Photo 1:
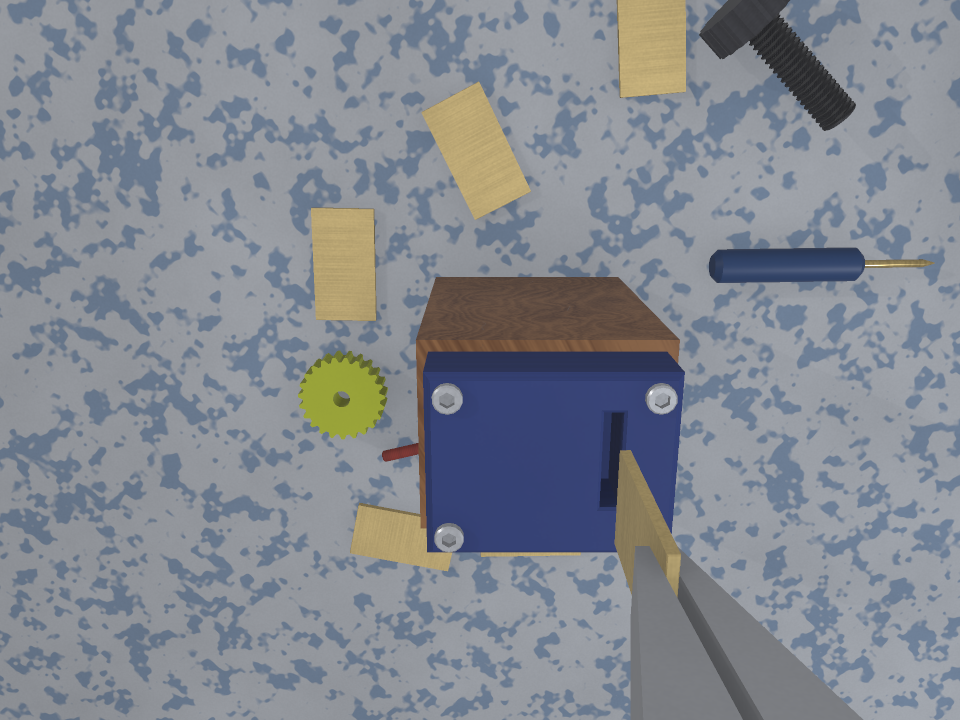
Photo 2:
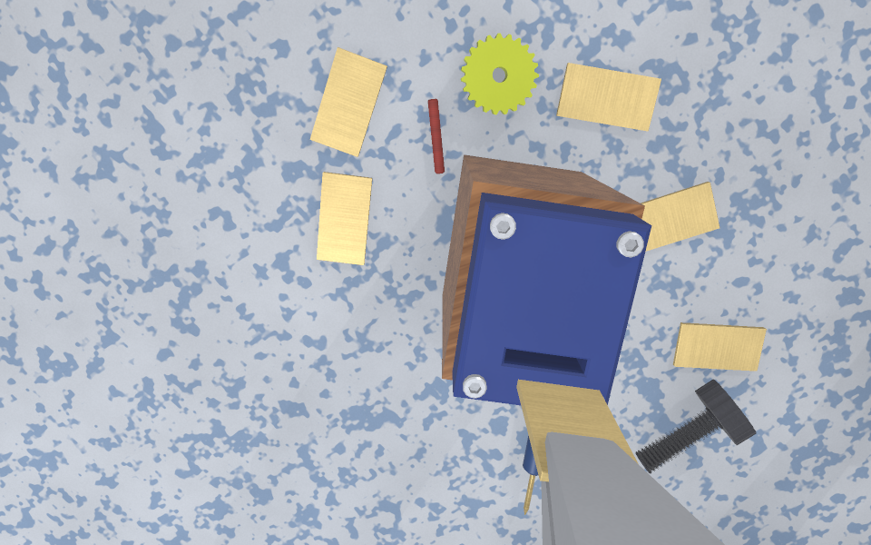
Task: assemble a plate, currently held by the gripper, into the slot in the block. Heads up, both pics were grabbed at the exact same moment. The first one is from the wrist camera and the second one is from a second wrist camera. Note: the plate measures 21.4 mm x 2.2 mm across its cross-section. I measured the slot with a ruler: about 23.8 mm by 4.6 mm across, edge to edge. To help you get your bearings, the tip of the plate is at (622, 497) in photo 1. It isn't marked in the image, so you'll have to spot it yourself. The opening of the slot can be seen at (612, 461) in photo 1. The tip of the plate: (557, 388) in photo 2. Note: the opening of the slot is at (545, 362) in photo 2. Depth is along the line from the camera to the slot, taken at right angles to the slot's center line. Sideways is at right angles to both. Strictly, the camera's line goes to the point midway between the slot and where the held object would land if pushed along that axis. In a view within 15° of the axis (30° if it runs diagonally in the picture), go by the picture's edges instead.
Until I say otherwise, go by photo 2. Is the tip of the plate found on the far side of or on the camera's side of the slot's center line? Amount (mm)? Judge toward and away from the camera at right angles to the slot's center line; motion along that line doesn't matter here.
Camera's side, 0.8 mm
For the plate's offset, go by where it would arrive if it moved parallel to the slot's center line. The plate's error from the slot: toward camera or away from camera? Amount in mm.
Toward camera, 0.8 mm.
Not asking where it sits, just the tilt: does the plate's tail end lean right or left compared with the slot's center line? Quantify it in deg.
0°
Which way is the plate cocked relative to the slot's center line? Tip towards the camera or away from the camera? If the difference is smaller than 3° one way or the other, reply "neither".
neither
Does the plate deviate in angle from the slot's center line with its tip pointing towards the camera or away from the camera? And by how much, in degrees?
0°
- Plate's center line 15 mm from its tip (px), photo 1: (637, 534)
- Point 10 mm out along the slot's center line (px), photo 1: (619, 481)
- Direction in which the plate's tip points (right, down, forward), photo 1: [0.00, -0.29, 0.96]
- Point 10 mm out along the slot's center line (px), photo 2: (552, 378)
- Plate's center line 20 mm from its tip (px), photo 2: (574, 429)
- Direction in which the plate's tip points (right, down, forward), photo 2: [0.01, -0.28, 0.96]
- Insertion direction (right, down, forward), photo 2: [0.01, -0.28, 0.96]
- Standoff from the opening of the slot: 17.6 mm
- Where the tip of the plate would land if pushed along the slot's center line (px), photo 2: (546, 359)
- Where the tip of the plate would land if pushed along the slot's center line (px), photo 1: (608, 461)
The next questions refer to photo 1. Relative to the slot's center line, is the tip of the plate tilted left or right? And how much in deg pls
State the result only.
0°
